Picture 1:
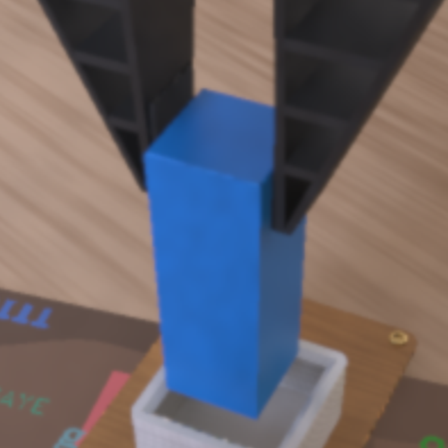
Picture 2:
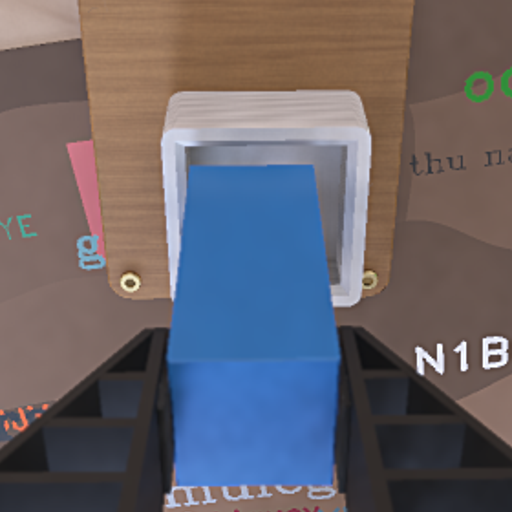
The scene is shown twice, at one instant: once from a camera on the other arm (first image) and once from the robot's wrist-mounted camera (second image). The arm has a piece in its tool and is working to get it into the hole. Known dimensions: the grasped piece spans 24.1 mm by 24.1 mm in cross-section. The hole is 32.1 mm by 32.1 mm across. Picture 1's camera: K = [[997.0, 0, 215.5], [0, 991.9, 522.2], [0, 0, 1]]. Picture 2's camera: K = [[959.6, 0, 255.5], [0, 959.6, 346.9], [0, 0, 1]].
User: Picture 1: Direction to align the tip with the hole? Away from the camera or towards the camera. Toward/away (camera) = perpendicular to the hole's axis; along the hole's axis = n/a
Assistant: Towards
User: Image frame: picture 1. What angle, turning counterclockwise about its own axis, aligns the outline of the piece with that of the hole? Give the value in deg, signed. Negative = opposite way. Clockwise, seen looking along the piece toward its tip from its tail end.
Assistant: 0
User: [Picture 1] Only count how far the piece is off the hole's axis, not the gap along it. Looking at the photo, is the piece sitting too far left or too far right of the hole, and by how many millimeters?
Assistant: Too far left, 2 mm
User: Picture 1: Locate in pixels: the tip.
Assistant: (233, 371)
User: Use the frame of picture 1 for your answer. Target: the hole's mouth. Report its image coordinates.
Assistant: (240, 384)
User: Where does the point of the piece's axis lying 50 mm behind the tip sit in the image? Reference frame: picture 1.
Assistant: (230, 200)
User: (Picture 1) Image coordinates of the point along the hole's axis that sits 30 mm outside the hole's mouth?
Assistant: (240, 291)
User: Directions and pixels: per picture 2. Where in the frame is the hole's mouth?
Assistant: (266, 222)
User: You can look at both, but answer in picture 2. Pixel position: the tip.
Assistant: (252, 219)
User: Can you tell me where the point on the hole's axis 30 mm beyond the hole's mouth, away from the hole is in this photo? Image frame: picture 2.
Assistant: (269, 300)
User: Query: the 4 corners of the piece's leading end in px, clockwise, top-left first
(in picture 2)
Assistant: (189, 164), (313, 163), (310, 270), (194, 271)
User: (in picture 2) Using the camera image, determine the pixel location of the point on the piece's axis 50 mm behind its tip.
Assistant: (253, 365)
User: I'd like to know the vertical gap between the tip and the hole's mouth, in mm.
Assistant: 2 mm
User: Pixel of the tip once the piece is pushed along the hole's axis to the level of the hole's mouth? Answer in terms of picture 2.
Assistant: (252, 215)
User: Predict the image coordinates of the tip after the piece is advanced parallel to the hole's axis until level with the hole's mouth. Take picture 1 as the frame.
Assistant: (233, 376)
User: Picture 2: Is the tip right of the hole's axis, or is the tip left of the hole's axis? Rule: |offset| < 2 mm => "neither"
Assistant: Left
